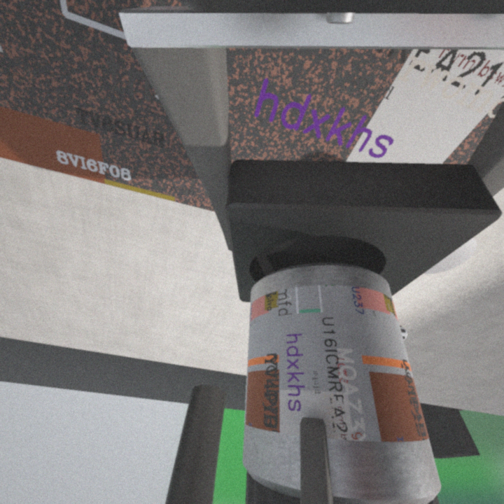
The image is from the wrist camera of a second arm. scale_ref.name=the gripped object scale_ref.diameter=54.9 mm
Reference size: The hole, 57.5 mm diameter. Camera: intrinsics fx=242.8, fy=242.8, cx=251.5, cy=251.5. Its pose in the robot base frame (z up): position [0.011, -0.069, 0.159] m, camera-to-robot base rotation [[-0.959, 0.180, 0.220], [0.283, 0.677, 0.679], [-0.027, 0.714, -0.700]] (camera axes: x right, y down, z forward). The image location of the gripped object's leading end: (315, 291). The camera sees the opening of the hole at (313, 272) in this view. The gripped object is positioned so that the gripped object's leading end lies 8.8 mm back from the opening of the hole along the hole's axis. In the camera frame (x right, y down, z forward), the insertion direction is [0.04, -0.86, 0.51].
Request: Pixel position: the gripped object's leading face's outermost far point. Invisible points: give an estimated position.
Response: (317, 309)

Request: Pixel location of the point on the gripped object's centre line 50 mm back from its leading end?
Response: (329, 437)

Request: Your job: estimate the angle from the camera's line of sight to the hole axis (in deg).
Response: 64°

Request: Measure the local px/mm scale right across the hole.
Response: 2.3

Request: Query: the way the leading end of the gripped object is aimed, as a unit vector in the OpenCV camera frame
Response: [0.04, -0.86, 0.51]

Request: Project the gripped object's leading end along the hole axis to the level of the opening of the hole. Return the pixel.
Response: (313, 272)

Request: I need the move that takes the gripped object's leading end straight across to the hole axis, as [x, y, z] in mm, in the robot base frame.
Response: [0.0, 0.0, 0.0]

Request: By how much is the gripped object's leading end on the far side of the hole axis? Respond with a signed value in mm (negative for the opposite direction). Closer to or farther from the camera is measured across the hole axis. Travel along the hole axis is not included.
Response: 0.0

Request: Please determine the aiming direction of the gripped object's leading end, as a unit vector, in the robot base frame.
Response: [-0.09, -0.22, -0.97]

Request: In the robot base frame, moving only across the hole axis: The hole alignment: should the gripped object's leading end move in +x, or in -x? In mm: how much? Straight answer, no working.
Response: 0.0 mm
